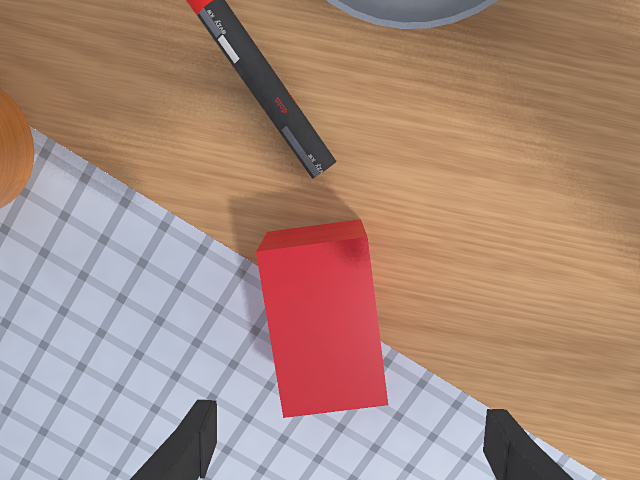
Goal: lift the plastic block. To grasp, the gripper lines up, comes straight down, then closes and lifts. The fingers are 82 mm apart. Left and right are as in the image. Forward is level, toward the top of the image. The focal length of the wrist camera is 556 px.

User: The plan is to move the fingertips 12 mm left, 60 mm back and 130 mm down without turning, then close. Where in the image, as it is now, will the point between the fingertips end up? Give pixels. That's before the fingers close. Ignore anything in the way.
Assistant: [317, 402]

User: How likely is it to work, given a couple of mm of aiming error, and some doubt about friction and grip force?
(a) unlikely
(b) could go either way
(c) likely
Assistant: a

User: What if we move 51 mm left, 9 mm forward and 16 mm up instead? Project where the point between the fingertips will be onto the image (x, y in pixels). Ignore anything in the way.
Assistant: [168, 424]

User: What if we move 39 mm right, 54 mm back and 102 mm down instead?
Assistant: [418, 417]

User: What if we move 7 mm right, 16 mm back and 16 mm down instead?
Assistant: [368, 443]

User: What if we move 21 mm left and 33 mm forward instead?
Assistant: [282, 323]

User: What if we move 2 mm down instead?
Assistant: [350, 422]

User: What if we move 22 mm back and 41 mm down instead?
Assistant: [345, 421]

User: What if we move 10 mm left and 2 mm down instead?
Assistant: [317, 422]

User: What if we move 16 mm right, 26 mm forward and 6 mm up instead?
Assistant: [406, 355]
